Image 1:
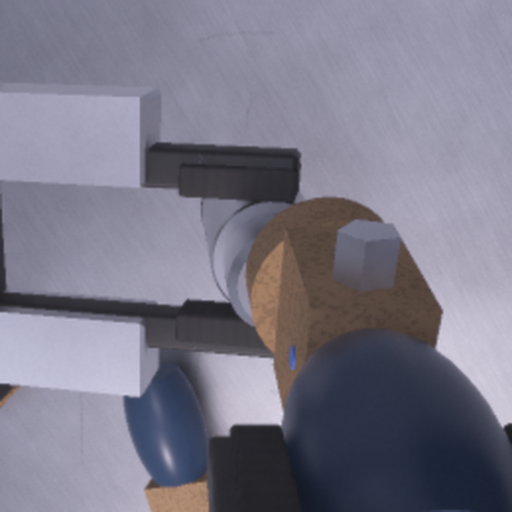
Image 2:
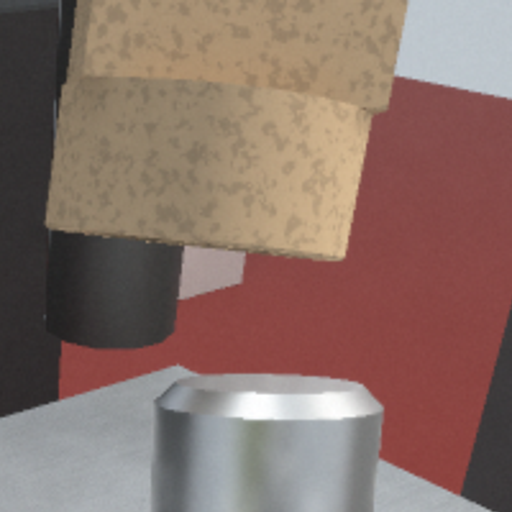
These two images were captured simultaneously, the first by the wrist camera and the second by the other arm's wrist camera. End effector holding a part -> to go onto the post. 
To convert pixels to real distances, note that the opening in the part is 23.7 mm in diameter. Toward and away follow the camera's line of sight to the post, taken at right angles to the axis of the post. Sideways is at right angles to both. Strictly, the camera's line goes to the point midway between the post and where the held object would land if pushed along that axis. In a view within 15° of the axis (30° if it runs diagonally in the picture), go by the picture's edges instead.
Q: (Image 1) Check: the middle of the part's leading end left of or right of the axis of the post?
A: right
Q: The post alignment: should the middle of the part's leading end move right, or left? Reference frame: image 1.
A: left
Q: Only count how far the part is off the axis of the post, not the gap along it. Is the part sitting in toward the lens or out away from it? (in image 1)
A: in
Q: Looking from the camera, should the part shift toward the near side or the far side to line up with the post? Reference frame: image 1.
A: Far side
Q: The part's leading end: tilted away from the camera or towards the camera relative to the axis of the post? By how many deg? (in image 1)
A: towards, 6°
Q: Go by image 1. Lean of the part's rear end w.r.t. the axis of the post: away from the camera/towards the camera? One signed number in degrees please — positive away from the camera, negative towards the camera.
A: +6
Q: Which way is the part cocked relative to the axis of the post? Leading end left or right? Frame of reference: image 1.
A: right
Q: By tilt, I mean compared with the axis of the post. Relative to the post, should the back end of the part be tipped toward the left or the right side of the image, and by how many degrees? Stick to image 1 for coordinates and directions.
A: Toward the right side, 3 degrees
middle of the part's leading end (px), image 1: (321, 270)
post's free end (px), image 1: (280, 285)
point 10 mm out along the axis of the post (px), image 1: (285, 300)
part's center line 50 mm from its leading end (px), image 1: (368, 402)
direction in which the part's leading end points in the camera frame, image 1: [0.01, -0.56, 0.83]
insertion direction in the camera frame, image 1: [0.01, -0.46, 0.89]
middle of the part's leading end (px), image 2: (191, 244)
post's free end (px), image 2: (267, 383)
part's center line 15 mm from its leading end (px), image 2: (217, 82)
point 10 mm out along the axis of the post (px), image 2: (275, 277)
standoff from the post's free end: 13.0 mm
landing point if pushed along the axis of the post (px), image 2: (184, 376)
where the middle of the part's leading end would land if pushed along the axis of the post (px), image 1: (311, 252)
